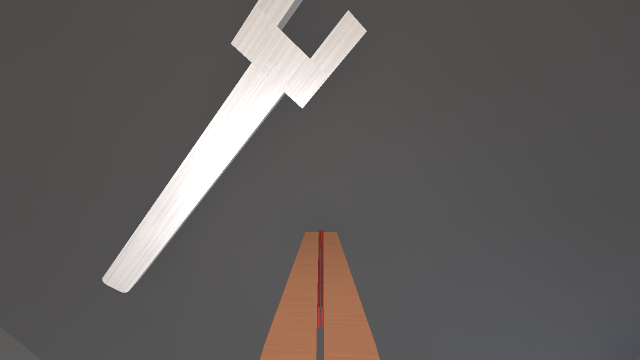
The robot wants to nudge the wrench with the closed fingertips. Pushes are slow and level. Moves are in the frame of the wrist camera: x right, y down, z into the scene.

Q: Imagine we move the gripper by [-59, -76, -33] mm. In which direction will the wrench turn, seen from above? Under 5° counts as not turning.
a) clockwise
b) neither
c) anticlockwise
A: c

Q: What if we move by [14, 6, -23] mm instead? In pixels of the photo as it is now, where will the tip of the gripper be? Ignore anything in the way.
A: [360, 272]

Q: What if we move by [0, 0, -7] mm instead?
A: [320, 242]

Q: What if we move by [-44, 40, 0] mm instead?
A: [222, 326]

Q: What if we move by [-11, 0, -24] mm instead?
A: [288, 256]
